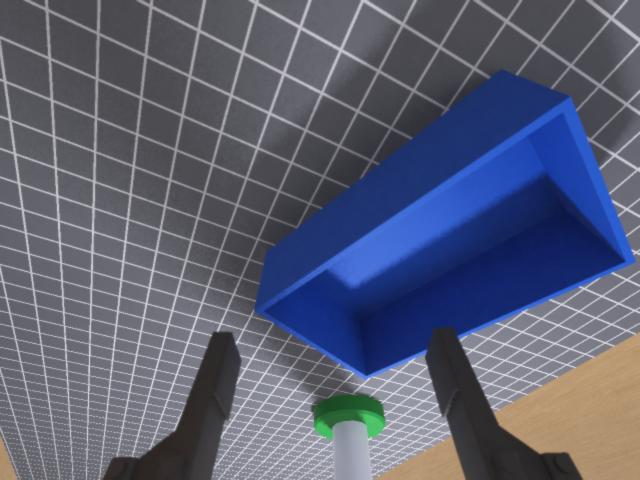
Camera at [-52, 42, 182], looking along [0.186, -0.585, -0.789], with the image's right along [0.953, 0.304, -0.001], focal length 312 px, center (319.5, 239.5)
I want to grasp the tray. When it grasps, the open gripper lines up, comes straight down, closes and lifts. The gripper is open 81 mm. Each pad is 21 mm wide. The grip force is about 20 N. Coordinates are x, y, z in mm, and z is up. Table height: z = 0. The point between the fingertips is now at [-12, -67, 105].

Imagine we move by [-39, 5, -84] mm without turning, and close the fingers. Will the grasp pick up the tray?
No.
